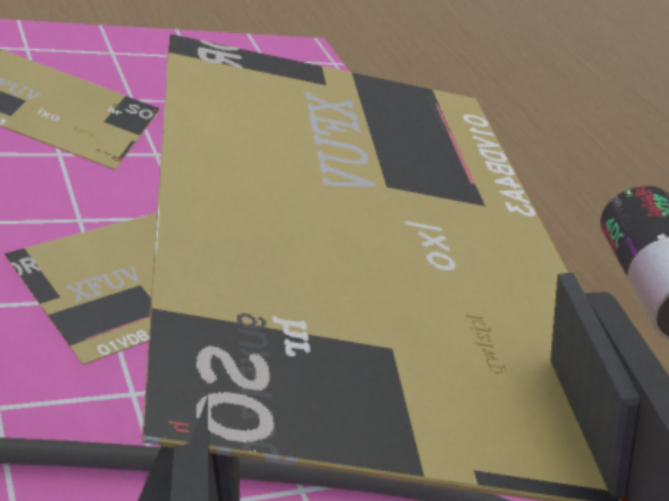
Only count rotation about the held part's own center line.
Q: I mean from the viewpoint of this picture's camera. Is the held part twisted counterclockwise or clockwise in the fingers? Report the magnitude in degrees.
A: Clockwise, 19.2°
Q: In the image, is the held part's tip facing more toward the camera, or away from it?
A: Away
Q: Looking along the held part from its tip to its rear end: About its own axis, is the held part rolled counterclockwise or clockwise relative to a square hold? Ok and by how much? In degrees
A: Counterclockwise, 19.2°
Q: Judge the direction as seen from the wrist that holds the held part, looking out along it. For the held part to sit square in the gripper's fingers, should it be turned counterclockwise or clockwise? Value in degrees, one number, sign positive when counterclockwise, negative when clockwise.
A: +19.2
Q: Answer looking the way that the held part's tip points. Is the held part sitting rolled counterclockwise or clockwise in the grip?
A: Clockwise
